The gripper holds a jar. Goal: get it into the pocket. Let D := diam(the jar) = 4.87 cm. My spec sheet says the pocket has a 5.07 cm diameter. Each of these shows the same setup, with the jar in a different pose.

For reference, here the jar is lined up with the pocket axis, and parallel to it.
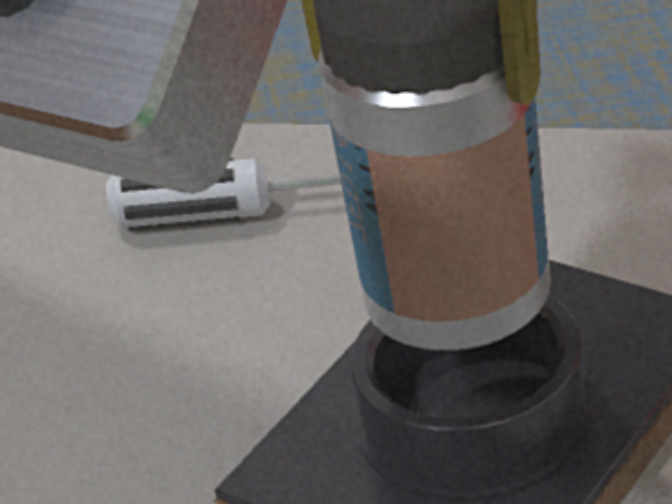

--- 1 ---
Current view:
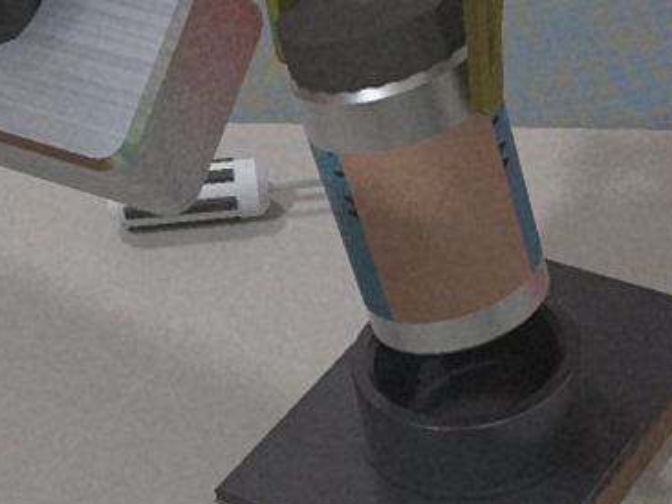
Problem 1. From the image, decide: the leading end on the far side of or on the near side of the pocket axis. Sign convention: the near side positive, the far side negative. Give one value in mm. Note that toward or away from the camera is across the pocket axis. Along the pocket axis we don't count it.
-3.9

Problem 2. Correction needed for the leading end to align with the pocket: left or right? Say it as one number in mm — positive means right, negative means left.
-0.7
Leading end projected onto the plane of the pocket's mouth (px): [466, 339]

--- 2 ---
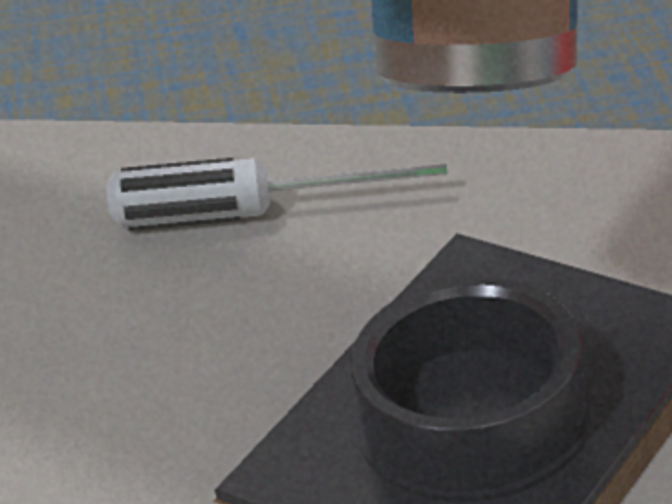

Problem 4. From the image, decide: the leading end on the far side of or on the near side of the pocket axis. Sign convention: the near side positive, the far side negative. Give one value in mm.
-13.7

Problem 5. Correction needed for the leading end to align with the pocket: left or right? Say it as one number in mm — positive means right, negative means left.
-11.3
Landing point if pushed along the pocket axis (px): [502, 311]

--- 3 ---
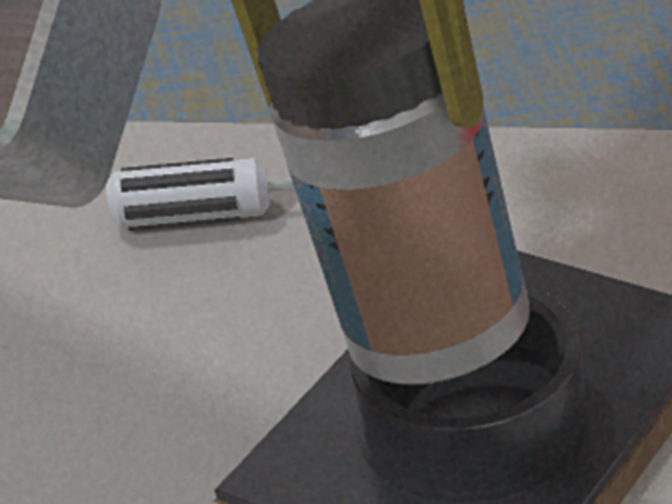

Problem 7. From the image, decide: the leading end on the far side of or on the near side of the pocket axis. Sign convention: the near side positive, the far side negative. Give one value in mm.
4.7

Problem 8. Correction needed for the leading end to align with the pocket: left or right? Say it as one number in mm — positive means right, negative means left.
5.9
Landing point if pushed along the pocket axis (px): [444, 363]

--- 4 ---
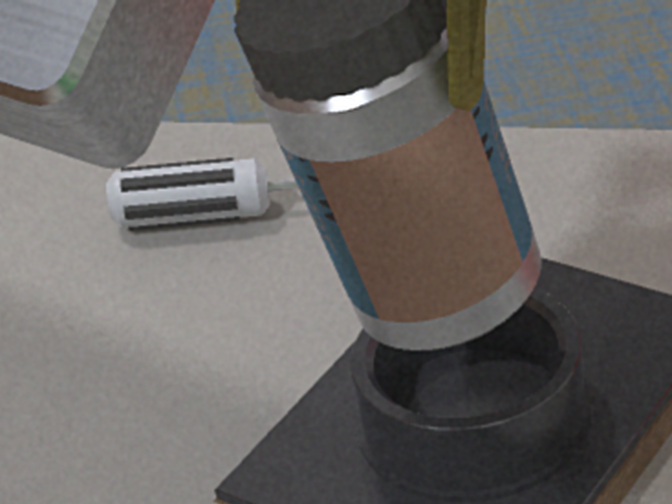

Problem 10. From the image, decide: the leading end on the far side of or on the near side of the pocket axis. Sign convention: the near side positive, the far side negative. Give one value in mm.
9.2

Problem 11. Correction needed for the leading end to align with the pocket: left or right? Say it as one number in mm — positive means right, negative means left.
1.7
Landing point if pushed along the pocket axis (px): [461, 372]

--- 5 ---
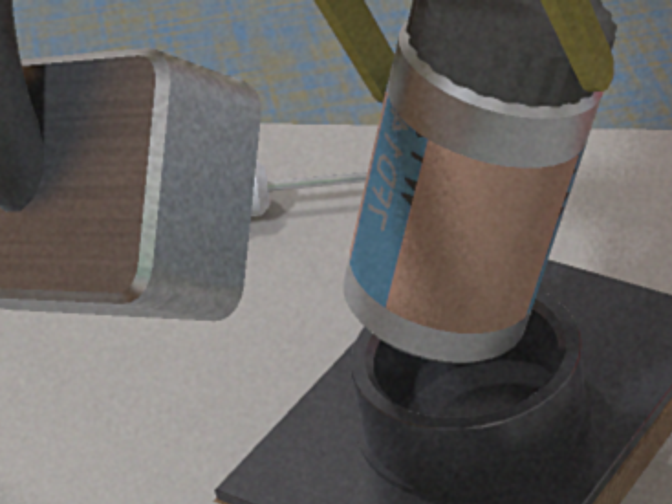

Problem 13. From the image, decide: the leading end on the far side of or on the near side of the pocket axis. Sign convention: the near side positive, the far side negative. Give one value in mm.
2.5

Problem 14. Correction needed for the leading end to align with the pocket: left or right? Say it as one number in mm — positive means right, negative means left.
6.7
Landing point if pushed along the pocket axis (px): [441, 358]

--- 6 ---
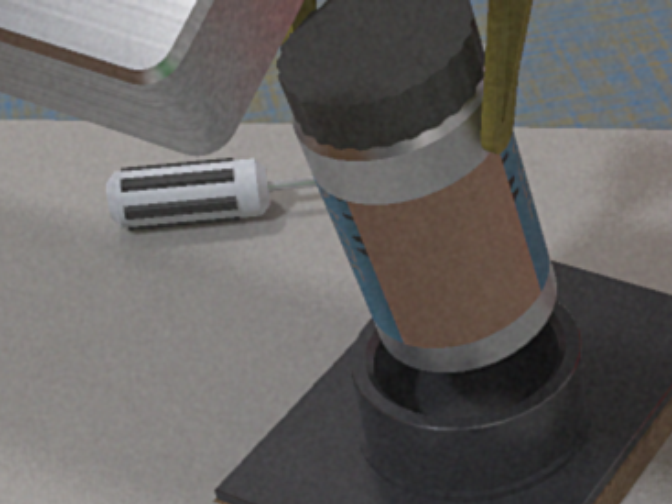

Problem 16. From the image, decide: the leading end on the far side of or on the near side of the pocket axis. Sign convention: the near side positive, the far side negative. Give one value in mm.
-2.1

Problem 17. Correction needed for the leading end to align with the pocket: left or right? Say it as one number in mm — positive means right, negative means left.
-2.3
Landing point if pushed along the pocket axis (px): [472, 342]
